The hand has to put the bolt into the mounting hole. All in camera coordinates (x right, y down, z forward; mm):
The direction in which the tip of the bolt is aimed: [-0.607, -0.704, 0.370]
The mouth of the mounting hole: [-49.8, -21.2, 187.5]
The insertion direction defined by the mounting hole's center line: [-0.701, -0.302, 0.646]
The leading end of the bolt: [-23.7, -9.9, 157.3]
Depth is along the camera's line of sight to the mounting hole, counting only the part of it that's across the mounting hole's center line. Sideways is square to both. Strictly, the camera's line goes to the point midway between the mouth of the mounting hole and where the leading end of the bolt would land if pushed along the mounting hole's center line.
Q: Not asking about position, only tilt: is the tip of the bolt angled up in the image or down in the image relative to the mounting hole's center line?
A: Up

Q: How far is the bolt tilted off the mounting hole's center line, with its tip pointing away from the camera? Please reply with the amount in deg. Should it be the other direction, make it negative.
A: -16

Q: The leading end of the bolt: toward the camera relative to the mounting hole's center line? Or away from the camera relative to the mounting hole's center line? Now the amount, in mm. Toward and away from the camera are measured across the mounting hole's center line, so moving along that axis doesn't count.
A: Toward, 4.7 mm
